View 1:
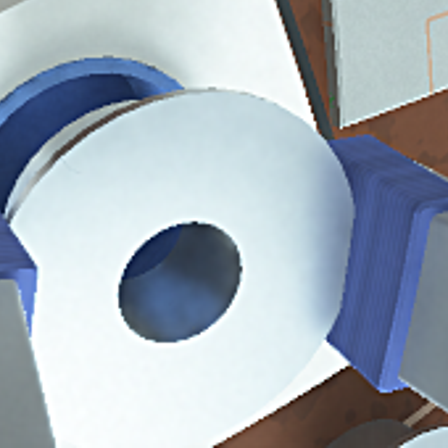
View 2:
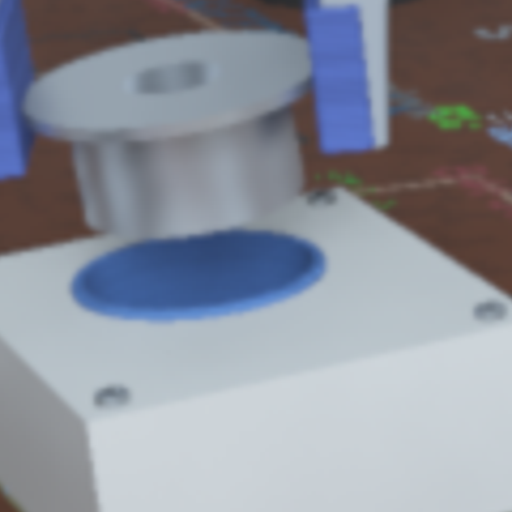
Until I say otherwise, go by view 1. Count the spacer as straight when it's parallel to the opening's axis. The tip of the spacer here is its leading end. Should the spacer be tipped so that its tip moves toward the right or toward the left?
Its tip should move toward the left.

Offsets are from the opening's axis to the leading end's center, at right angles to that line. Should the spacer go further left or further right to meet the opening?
left

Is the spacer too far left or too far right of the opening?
right

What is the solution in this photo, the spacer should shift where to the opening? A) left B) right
A

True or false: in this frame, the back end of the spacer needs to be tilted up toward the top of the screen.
True
